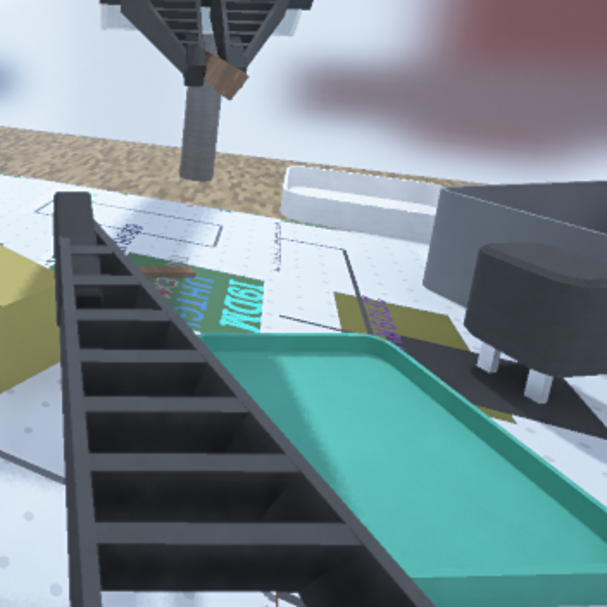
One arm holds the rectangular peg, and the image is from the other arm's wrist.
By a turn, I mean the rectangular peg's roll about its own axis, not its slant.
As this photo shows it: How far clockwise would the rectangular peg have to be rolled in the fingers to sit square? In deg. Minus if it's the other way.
-31
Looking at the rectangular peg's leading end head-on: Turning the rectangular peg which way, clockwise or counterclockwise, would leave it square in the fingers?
Counterclockwise
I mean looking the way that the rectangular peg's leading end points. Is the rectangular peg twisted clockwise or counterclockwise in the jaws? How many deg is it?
Counterclockwise, 31°
